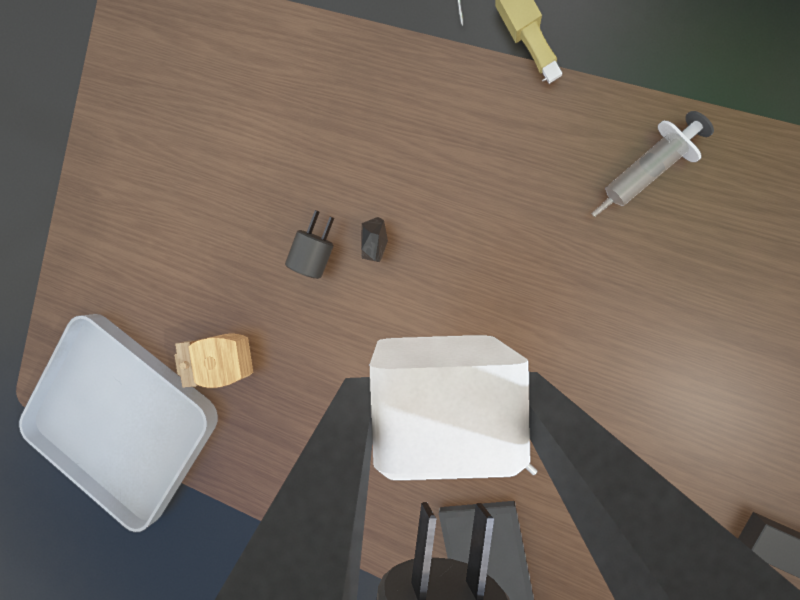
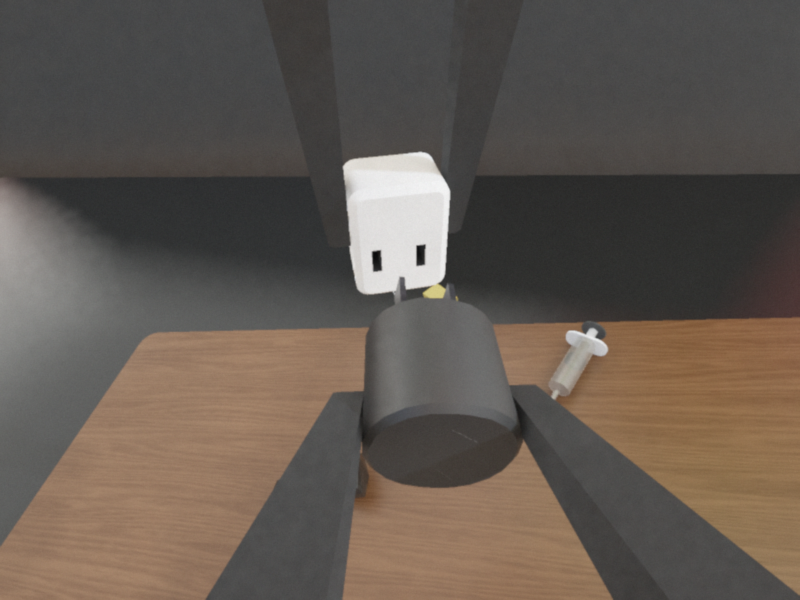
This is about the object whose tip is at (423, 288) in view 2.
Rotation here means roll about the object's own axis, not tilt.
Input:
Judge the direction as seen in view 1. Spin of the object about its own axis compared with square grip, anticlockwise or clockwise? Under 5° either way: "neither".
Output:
anticlockwise
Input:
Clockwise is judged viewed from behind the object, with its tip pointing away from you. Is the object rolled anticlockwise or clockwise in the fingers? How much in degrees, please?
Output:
13° clockwise
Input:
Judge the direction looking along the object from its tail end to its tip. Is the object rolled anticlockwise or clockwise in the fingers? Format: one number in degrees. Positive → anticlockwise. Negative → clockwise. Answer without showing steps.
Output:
-13
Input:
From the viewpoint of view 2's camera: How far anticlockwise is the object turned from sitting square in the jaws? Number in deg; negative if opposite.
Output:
-13
